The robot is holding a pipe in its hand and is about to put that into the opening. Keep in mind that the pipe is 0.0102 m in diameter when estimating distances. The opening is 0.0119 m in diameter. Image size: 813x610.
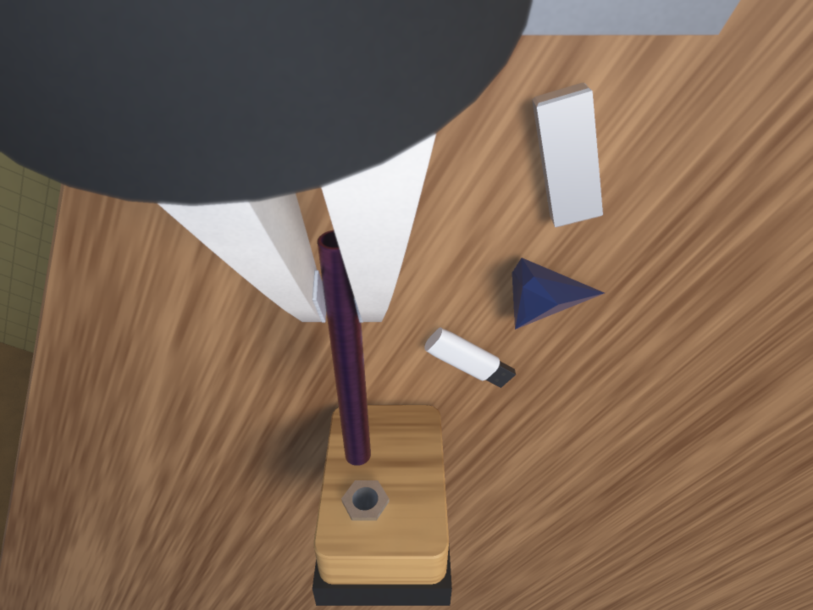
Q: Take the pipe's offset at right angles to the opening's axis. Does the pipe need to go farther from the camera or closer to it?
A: Farther from the camera, by 9.1 mm.

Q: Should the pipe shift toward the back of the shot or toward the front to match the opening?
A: Toward the back

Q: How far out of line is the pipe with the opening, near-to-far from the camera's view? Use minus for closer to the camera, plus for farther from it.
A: -9.1 mm

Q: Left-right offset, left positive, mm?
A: 1.4 mm

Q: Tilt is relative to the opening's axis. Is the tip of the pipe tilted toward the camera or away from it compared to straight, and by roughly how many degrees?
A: Away from the camera, 3°
